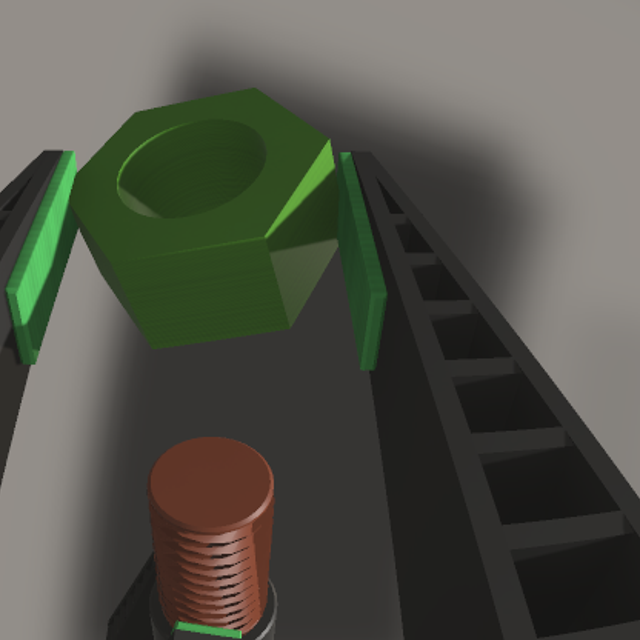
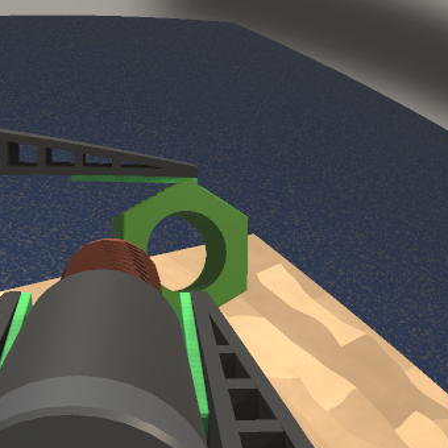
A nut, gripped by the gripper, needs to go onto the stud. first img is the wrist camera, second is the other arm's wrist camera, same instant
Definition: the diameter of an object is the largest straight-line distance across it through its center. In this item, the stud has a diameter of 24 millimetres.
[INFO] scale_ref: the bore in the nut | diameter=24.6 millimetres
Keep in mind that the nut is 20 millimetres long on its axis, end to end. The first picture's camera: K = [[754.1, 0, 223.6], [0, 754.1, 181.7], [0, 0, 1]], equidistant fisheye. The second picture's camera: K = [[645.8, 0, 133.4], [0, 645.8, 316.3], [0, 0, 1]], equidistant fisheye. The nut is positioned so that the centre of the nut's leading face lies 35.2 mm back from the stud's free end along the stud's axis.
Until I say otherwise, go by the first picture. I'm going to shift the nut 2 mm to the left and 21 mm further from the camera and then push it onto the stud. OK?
Not yet. That move goes the wrong way. Tilt the nut's rear end 14 degrees to the right and 10 degrees further from the camera, pivoting on its leading end. Move the nut 2 mm to the left and 21 mm nearer to the camera. Then push it straight on.
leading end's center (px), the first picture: [220, 255]
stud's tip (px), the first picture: [210, 479]
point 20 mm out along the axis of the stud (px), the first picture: [208, 403]
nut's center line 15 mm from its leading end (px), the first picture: [199, 190]
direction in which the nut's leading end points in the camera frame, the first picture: [0.23, 0.76, 0.61]
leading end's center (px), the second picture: [187, 252]
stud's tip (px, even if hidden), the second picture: [111, 284]
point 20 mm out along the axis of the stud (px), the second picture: [113, 266]
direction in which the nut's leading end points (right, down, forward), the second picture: [0.19, 0.07, -0.98]
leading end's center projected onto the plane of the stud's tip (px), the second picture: [198, 281]
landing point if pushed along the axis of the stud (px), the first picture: [221, 399]

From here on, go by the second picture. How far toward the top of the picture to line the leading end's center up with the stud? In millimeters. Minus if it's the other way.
-1
